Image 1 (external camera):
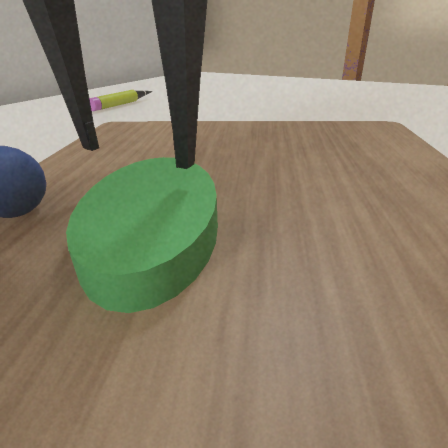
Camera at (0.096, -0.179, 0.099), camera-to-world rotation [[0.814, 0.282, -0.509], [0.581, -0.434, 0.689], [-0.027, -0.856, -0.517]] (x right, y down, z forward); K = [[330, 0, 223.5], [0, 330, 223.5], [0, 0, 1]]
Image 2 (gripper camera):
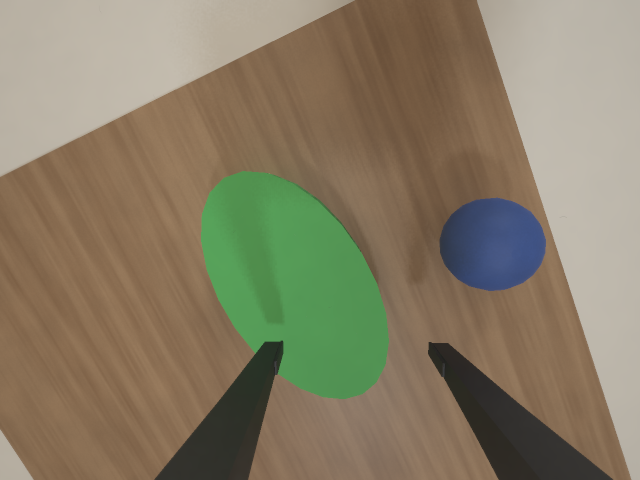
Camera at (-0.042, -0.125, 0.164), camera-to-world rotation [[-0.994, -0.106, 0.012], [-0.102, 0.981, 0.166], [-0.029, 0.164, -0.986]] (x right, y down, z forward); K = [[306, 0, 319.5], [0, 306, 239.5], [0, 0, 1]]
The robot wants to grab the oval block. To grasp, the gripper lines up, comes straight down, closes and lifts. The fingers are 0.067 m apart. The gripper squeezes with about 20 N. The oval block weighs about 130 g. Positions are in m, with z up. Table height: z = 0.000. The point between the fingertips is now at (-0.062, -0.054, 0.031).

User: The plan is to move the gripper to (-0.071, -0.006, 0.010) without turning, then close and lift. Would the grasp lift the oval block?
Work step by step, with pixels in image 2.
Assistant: Open fingertips: (297, 409) and (417, 411)
Their height above the table: 0.010 m
Way in: clear.
Between the pads: nothing. They close 0.011 m to the side of it.
Answer: No.

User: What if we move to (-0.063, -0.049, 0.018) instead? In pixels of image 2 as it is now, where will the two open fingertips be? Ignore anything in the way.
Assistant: (287, 343) and (419, 344)

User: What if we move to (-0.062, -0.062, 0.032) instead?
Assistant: (283, 332) and (430, 333)
